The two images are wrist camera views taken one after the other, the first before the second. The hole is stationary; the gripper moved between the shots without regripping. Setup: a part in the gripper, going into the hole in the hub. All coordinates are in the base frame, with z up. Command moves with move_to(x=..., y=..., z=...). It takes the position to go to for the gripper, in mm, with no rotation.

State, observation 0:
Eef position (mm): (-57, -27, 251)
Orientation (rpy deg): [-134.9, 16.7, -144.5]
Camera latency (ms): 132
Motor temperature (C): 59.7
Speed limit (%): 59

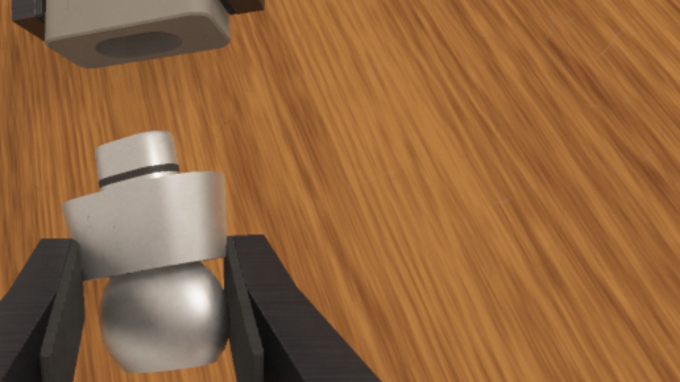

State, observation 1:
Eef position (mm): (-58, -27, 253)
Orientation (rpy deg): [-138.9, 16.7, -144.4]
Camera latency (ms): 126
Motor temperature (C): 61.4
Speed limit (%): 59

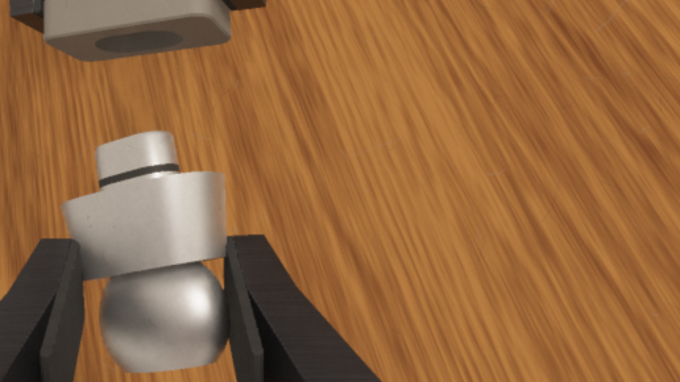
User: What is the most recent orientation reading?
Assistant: [-138.9, 16.7, -144.4]

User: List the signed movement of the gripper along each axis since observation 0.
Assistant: (-1, 0, 2)

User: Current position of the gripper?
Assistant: (-58, -27, 253)
